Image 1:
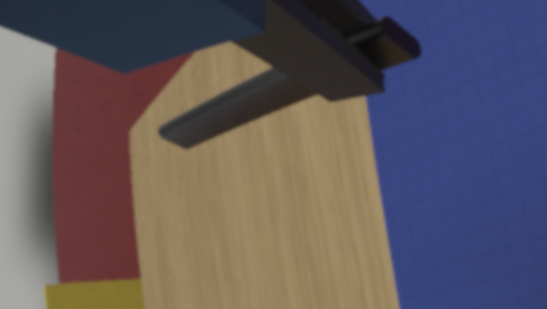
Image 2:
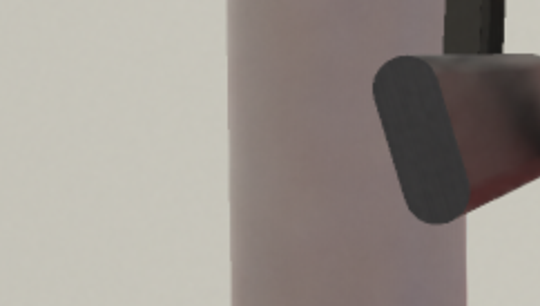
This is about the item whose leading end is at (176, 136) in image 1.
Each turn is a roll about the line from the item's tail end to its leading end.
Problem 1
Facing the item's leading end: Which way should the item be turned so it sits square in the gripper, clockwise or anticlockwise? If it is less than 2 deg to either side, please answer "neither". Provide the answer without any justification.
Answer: clockwise

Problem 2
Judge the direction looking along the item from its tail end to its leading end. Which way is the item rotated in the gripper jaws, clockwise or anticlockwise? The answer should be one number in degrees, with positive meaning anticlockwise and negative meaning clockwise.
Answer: -17

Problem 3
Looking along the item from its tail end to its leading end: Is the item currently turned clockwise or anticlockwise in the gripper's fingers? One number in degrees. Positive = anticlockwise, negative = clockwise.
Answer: -17

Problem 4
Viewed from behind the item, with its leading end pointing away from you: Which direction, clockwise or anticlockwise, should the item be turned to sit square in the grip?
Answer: anticlockwise
